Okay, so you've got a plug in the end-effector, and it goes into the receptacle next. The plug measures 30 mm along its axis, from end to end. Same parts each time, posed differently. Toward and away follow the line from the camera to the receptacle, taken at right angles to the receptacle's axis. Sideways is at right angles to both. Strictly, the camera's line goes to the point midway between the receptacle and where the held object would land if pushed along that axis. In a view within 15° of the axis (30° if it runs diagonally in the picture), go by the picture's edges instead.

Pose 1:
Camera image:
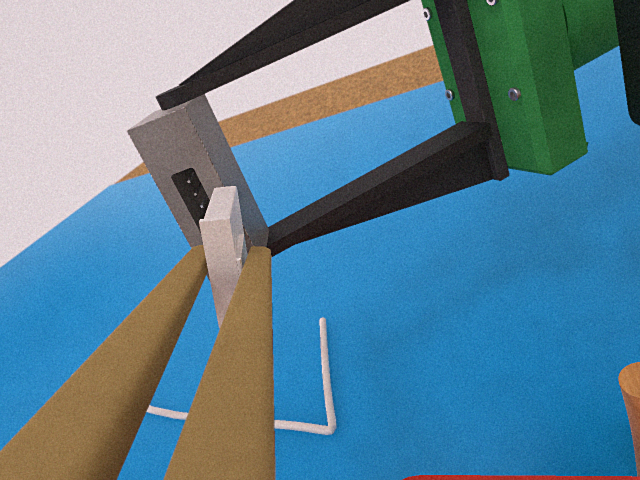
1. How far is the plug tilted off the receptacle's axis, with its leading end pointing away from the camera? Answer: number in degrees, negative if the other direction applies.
3
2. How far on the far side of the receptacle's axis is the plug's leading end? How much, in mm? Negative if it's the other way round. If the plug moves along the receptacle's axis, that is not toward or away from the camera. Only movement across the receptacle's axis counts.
1
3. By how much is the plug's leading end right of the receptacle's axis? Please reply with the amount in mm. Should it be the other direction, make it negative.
10
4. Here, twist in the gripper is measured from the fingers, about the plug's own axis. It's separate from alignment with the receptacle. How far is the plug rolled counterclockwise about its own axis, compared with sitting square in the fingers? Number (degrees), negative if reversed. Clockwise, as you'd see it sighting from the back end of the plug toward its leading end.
5
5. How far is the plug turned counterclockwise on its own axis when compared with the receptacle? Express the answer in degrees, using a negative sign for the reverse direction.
-17
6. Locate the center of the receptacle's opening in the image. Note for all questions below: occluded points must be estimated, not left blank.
(204, 214)

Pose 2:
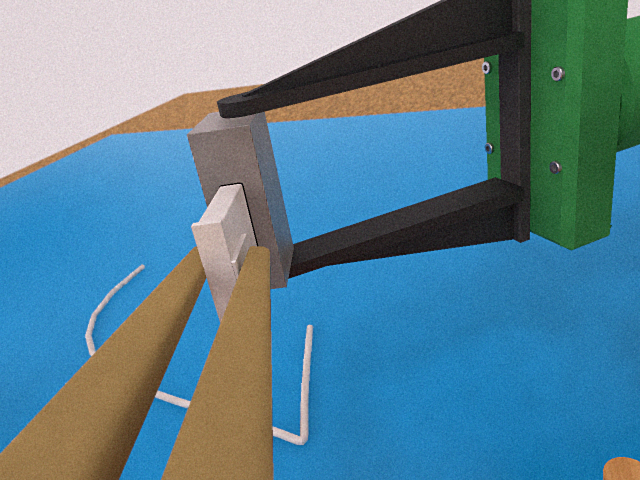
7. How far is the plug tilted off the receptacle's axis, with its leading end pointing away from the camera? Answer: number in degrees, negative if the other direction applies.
0
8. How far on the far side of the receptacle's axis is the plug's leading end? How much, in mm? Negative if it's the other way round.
0
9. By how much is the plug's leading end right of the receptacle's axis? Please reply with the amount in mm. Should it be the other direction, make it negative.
0
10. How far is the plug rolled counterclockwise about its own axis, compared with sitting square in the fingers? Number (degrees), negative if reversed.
10
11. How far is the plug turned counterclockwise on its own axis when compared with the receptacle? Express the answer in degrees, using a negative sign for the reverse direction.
0
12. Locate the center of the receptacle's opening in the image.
(241, 228)

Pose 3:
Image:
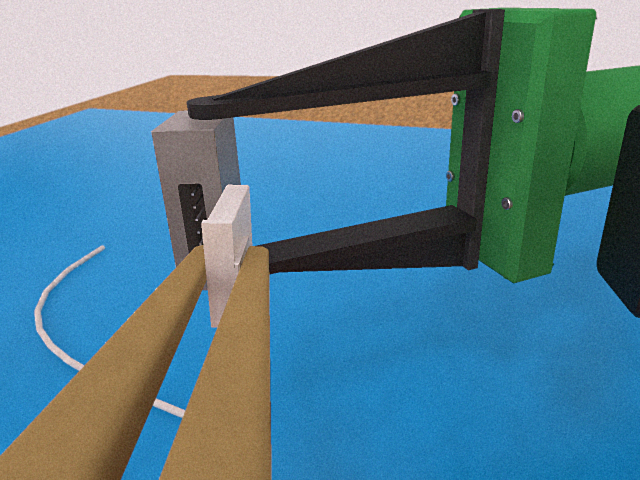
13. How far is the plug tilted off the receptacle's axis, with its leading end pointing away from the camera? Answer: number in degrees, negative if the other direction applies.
0
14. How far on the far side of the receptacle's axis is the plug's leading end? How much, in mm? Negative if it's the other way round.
-8
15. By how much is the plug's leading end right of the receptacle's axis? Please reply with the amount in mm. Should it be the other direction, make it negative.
12
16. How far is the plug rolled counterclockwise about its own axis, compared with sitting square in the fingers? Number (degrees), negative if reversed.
0
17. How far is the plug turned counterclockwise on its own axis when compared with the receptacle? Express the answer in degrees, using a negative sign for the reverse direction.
-3
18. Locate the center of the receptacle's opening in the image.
(196, 228)

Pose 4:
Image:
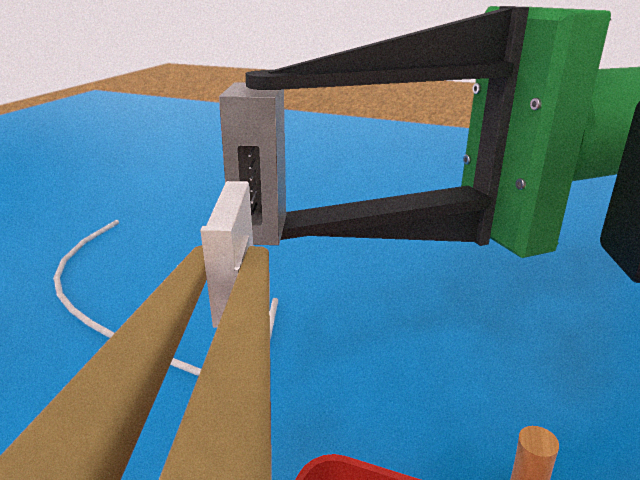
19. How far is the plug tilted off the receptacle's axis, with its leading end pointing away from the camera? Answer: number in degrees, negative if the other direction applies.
-5
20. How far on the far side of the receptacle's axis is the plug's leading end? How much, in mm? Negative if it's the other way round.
1
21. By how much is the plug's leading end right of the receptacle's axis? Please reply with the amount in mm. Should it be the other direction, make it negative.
2
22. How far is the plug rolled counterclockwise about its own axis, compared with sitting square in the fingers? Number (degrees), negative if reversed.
0
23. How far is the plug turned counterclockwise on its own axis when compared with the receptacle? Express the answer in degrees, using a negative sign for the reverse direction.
0
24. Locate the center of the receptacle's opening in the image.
(250, 186)

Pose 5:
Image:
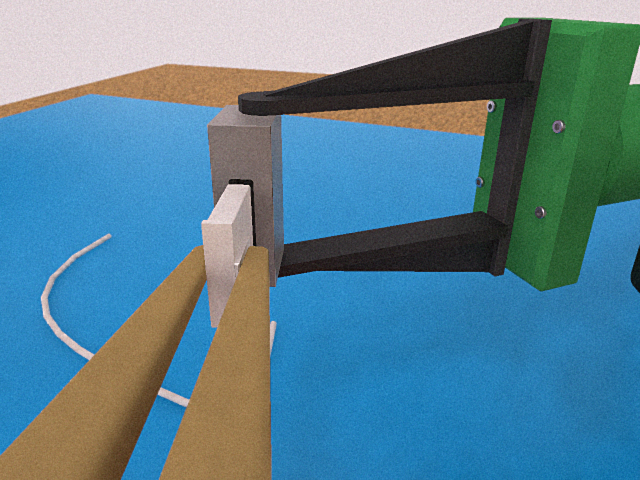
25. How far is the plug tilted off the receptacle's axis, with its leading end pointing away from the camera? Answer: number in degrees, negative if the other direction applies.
0
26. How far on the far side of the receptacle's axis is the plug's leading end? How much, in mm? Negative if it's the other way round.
0
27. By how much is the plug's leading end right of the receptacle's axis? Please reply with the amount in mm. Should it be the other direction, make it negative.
0
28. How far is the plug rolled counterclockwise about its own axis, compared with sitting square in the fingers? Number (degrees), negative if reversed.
0
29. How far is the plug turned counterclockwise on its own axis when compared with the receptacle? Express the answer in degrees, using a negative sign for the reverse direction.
0
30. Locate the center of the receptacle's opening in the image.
(243, 223)

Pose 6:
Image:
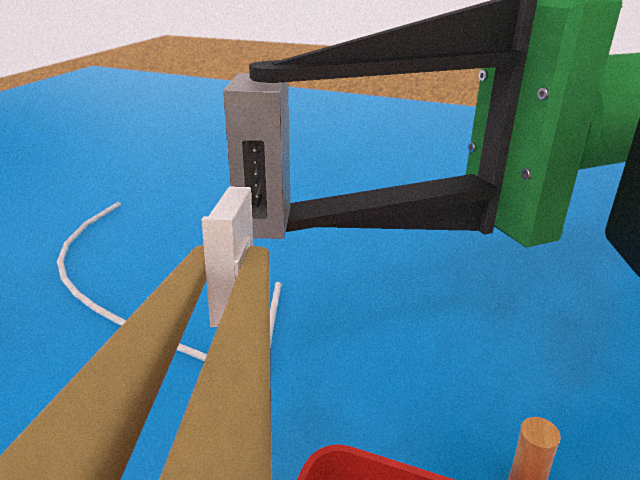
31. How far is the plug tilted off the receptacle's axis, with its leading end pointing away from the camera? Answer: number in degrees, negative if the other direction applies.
6
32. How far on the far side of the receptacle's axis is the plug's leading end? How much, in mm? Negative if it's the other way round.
5
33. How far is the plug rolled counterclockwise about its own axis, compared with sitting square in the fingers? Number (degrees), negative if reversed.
0
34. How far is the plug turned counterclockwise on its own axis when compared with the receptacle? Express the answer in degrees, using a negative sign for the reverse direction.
0
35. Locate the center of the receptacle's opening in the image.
(255, 181)

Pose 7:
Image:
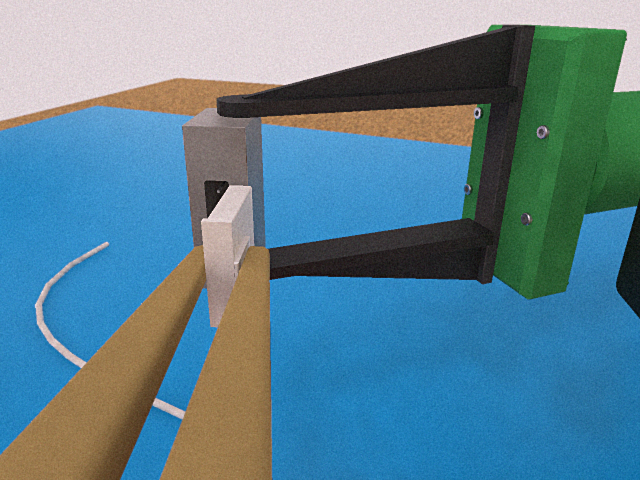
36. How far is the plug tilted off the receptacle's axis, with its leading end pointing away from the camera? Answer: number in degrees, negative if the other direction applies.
0
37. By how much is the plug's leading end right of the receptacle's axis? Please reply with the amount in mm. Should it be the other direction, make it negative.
7
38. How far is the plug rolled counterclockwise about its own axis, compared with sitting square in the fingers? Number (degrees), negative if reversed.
0
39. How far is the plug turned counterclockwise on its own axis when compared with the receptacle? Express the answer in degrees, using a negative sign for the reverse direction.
0
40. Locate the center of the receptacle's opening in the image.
(219, 226)

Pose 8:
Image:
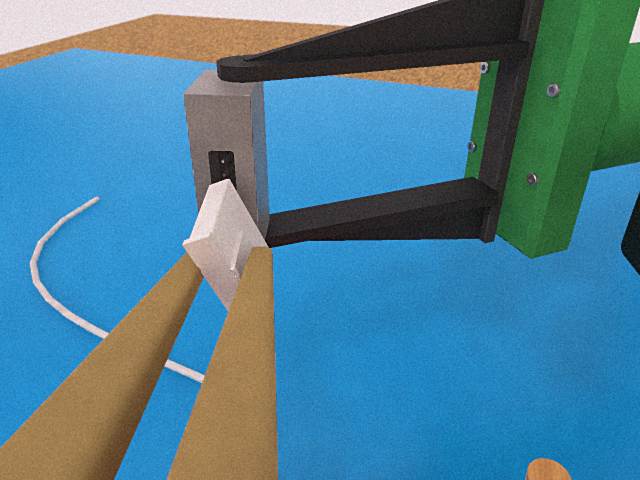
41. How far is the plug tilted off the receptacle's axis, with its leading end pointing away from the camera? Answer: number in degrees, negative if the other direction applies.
-4
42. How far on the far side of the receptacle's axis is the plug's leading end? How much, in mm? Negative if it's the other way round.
4
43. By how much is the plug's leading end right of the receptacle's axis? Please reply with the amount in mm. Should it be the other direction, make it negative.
7
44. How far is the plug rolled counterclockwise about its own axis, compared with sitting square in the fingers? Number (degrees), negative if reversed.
22
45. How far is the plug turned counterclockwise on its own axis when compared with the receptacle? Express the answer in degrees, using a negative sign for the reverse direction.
22
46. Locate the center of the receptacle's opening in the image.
(225, 196)
